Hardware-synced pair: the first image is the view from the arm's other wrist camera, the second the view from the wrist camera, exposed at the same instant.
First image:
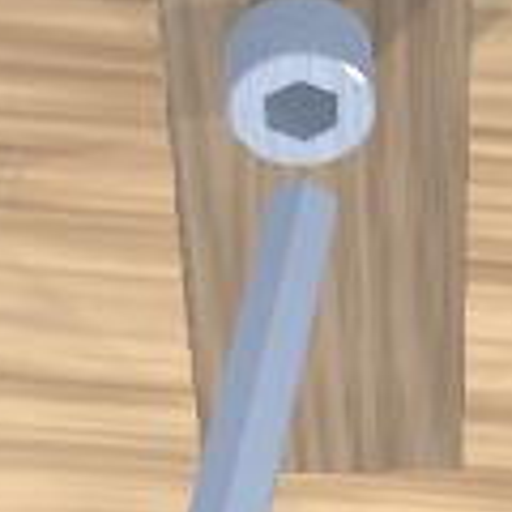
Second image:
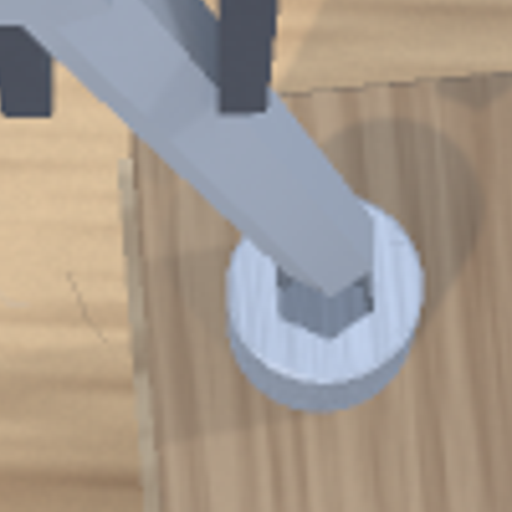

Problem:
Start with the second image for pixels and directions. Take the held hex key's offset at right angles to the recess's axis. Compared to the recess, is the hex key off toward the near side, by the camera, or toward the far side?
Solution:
Toward the near side, 1 mm.
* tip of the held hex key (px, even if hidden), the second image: (330, 247)
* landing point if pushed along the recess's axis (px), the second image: (325, 294)
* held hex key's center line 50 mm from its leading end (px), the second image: (163, 65)
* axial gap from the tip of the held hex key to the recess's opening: 12 mm
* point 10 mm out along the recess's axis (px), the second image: (329, 245)
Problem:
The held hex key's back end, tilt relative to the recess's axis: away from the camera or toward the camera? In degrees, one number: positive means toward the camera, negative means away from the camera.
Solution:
7.6
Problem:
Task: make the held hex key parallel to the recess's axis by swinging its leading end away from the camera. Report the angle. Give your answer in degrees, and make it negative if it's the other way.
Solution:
-7.6
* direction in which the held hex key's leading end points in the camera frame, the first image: [0.25, -0.65, 0.72]
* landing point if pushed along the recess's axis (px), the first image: (301, 118)
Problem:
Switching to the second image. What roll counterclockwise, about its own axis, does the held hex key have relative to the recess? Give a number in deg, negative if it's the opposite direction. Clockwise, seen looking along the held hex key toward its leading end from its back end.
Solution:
-4.7
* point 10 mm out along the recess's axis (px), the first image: (304, 182)
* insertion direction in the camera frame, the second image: [0.07, 0.11, 0.99]
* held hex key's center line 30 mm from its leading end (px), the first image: (240, 467)
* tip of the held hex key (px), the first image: (304, 200)
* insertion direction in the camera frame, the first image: [0.05, -0.58, 0.81]
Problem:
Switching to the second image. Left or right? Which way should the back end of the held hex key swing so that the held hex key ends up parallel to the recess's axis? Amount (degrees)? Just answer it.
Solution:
right, 11.1 deg
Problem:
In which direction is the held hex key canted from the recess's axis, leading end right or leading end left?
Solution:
right
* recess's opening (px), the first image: (301, 112)
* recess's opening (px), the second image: (324, 285)
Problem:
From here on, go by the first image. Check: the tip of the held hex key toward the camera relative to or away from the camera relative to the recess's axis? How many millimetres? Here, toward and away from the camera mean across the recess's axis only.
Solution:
away, 1 mm
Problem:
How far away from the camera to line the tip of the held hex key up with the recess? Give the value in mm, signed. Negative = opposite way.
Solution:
-1
